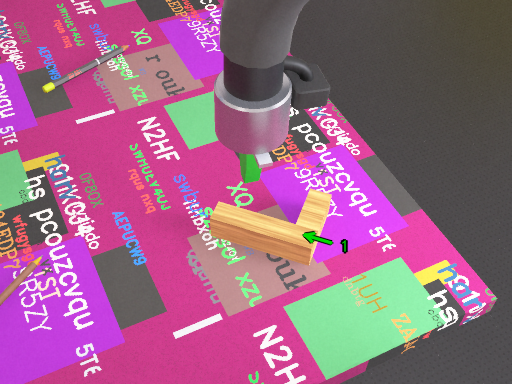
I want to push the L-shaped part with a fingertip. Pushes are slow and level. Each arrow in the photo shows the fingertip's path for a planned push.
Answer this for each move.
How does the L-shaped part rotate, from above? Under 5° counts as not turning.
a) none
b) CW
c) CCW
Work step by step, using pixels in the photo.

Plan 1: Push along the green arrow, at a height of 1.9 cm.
Center of mass: [279, 228]
Path: [331, 242] to [305, 235]
Looking along the push, its line passes 0.1 cm left of the center of mass.
That leaves almost no lever to turn it.
Answer: a
